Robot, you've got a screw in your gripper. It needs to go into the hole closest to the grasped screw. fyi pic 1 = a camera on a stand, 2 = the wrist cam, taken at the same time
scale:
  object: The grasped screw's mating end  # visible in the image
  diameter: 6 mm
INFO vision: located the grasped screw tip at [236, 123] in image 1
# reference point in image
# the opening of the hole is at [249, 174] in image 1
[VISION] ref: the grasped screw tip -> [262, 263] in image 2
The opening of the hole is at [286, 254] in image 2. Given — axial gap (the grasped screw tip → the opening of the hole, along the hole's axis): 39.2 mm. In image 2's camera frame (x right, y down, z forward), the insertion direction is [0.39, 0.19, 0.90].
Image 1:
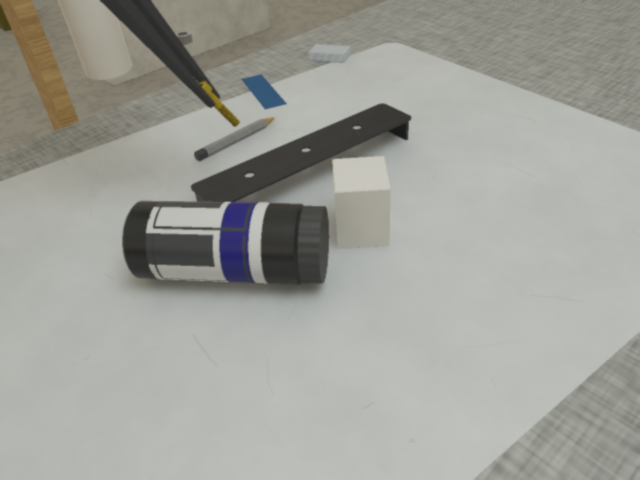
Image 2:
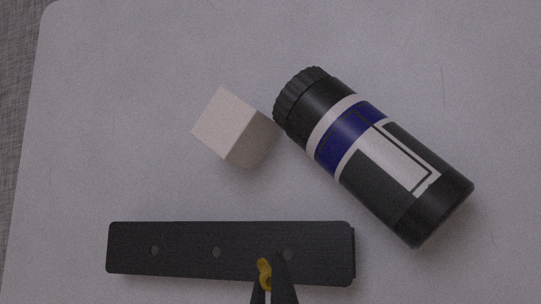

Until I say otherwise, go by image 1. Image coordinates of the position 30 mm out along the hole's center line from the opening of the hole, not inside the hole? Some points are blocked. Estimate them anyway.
[242, 137]

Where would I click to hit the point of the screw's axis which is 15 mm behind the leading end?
[222, 108]

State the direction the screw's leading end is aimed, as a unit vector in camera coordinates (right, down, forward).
[0.55, 0.51, 0.66]

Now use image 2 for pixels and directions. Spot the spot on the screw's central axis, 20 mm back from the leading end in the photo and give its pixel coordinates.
[266, 272]

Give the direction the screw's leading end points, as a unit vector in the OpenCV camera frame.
[-0.13, 0.05, 0.99]

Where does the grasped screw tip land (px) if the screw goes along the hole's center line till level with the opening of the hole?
[288, 259]

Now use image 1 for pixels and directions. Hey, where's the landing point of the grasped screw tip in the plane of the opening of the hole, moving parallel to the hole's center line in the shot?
[245, 172]

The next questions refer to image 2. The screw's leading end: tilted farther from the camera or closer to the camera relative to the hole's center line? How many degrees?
29° farther

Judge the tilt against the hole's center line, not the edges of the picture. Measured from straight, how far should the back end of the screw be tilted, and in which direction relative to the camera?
29°, away from the camera

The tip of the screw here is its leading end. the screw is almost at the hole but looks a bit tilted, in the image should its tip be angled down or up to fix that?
its tip should be angled down.
